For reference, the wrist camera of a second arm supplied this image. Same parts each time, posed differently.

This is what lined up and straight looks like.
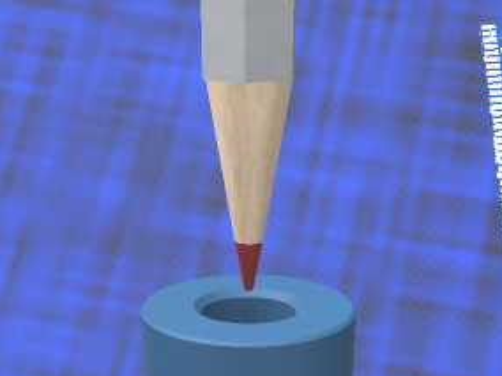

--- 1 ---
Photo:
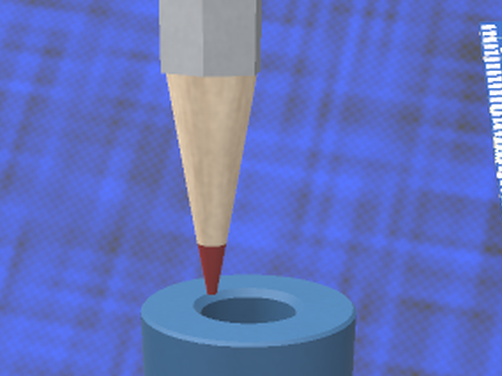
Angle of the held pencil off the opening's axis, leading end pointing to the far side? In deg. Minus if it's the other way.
0

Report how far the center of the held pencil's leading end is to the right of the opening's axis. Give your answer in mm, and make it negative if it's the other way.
-4.2

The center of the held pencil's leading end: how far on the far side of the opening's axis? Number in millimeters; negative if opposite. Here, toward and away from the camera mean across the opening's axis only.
-4.5
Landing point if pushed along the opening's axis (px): [212, 317]
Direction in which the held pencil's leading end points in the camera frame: [-0.02, 0.90, 0.44]

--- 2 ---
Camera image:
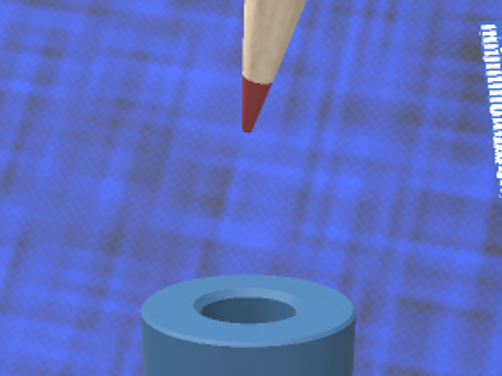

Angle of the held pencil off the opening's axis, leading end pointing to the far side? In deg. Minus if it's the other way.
16

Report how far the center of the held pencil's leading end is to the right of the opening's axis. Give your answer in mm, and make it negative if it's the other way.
-0.3

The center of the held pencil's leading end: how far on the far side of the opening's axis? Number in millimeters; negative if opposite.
-2.2
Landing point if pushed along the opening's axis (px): [246, 310]
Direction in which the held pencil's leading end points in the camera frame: [-0.20, 0.72, 0.66]

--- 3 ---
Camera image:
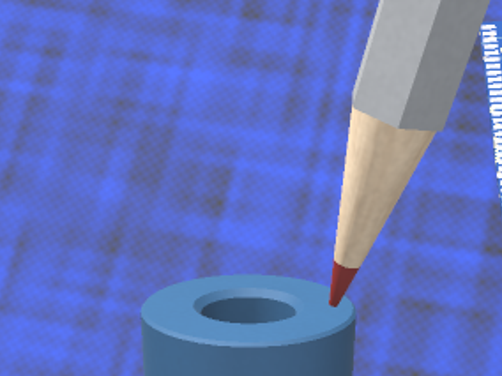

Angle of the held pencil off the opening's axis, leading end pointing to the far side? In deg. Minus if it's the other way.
11

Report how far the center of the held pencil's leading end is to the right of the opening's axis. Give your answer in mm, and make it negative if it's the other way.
10.0

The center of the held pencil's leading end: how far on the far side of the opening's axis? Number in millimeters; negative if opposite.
-0.2
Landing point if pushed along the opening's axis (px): [333, 307]
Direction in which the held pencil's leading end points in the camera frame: [-0.22, 0.77, 0.60]
